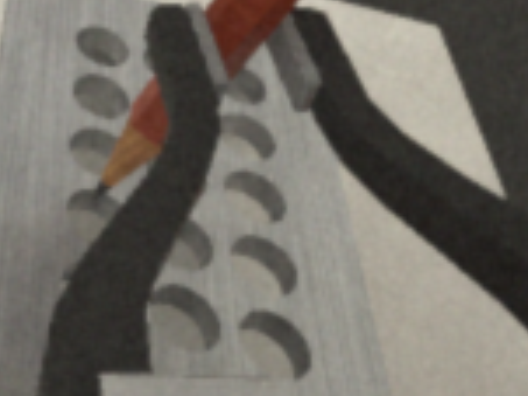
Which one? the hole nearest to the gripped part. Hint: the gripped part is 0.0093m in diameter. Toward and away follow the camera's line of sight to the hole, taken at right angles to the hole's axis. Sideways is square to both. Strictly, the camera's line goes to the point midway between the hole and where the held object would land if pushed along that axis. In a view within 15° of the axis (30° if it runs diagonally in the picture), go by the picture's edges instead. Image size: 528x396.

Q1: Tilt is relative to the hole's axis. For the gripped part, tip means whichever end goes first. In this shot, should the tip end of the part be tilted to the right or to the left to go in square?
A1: It should be tilted to the right.

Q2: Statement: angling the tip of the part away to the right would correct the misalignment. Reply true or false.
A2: true

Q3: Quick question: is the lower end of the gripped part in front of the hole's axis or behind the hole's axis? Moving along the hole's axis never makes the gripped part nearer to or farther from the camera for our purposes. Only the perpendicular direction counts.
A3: Behind

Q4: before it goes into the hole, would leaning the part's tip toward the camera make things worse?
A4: yes

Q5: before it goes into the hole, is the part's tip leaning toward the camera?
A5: yes
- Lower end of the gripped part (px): (95,196)
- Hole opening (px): (98,216)
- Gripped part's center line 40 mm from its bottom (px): (218,44)
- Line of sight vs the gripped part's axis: 48 degrees
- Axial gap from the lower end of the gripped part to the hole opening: 0.6 mm
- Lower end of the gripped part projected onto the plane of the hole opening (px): (94,198)
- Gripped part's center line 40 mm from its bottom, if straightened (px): (177,38)
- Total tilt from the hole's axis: 10 degrees
